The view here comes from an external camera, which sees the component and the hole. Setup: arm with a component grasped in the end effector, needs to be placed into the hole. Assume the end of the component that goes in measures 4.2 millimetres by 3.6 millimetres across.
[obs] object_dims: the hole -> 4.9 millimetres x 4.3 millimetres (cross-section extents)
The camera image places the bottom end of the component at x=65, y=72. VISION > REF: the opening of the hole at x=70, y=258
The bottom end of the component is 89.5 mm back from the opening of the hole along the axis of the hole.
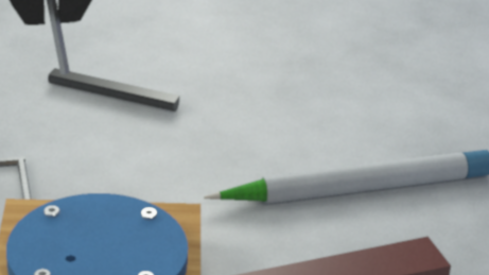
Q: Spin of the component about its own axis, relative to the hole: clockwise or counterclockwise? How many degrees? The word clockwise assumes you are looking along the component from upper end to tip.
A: Hard to tell from this view: probably between 3 degrees counterclockwise and 42 degrees counterclockwise. A closer look or another angle would help.

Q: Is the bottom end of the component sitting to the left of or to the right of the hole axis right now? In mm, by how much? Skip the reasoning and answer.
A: 0.0 mm

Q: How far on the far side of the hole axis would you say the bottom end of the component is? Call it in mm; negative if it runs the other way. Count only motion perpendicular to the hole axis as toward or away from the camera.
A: 0.2

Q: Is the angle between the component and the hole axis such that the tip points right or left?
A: right
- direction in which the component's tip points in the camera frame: [0.10, 0.78, 0.61]
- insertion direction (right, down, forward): [-0.03, 0.82, 0.58]
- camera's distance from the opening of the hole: 57.1 cm
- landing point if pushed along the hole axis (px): x=70, y=258
